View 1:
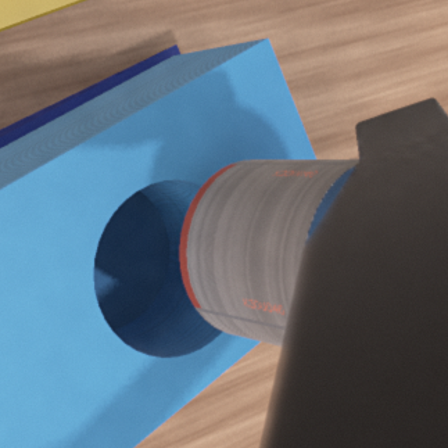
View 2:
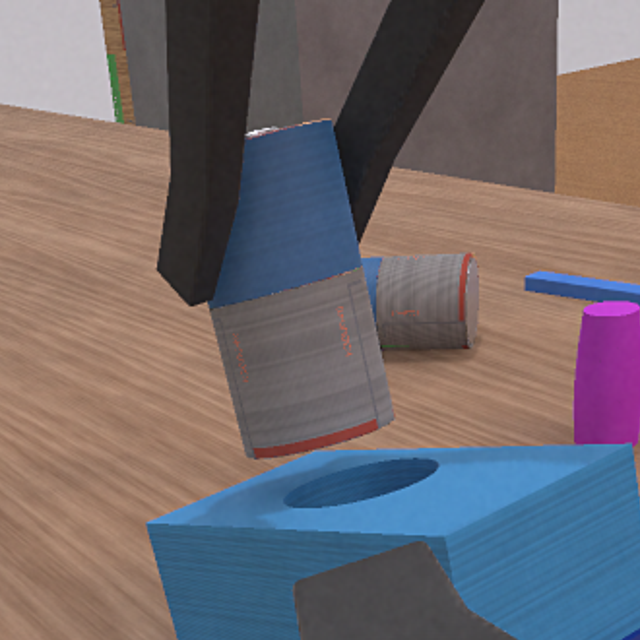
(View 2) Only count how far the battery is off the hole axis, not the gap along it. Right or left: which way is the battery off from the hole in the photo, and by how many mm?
Left, 6.3 mm
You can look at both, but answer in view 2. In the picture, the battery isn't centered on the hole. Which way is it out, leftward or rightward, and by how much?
Leftward, 6.3 mm
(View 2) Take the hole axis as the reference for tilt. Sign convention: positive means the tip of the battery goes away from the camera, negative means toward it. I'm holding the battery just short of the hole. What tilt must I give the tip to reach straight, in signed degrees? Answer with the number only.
2.3
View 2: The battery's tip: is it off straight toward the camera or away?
Toward, by 2.3°.
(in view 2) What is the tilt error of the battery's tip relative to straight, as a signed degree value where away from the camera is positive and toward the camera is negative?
-2.3°
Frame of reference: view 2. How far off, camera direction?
9.5 mm too far from the camera.
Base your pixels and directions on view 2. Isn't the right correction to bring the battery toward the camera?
Yes
